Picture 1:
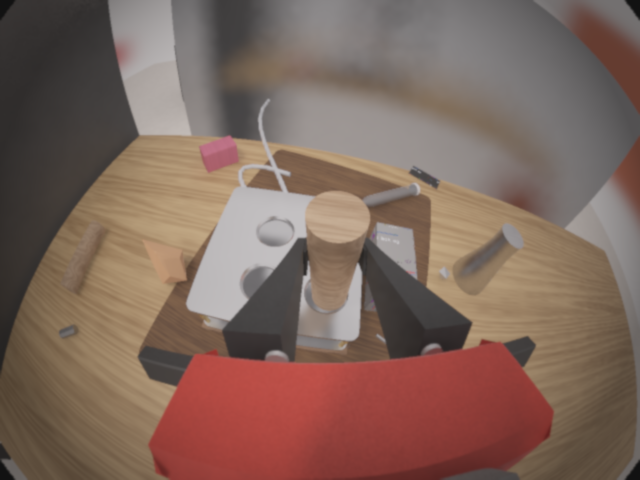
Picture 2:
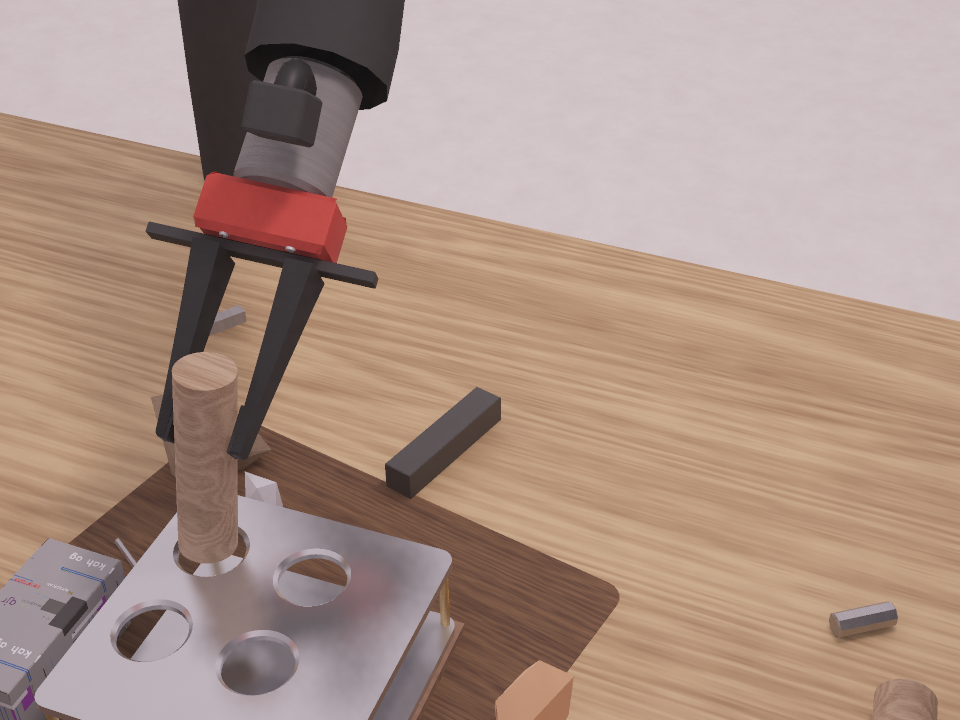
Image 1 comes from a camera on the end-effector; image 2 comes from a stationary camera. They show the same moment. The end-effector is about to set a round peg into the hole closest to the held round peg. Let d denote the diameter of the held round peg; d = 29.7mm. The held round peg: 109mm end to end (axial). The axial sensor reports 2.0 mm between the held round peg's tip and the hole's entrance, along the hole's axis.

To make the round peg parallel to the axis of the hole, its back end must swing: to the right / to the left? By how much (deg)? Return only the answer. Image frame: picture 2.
left, 7.1°
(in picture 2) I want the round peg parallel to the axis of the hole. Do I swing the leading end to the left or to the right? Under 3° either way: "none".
right
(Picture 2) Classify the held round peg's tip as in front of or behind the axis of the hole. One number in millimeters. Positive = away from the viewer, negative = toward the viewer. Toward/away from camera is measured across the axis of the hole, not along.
2.7
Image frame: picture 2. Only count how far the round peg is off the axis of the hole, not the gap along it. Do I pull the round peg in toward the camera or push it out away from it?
Pull it in toward the camera, 2.7 mm.
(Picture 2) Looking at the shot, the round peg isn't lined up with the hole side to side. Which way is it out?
Left
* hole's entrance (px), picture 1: (326, 292)
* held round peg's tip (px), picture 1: (329, 294)
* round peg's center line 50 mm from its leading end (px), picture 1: (332, 269)
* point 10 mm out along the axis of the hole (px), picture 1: (327, 288)
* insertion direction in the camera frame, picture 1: [-0.11, 0.57, 0.81]
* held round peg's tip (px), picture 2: (208, 542)
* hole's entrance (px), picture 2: (211, 548)
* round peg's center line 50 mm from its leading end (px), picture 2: (206, 467)
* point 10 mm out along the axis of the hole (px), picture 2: (208, 534)
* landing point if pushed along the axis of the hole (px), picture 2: (208, 545)
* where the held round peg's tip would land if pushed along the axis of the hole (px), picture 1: (329, 294)
